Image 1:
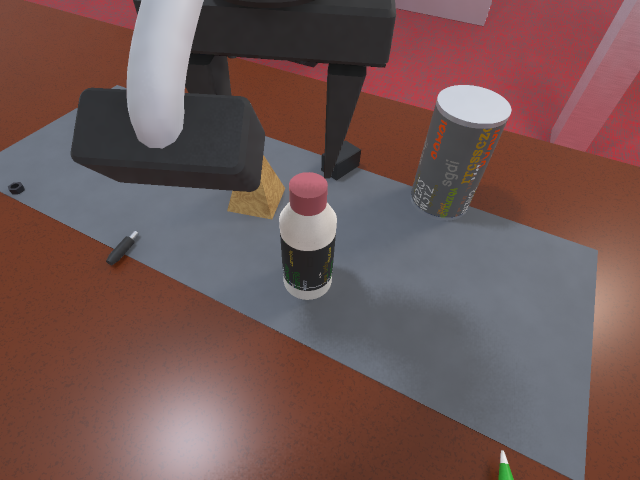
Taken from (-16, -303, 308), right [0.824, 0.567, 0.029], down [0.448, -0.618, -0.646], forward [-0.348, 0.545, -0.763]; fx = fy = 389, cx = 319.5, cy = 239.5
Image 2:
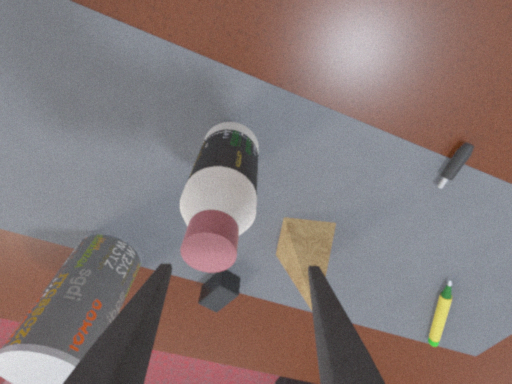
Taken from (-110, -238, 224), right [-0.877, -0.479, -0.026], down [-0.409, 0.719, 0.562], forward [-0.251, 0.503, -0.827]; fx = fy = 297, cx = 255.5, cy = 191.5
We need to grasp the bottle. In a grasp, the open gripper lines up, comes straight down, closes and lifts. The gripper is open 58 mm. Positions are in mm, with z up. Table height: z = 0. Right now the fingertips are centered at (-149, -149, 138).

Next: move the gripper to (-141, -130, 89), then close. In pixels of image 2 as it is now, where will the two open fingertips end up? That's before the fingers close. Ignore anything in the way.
(170, 215) and (268, 215)

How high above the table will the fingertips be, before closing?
89 mm

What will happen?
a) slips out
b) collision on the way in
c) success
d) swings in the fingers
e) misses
c
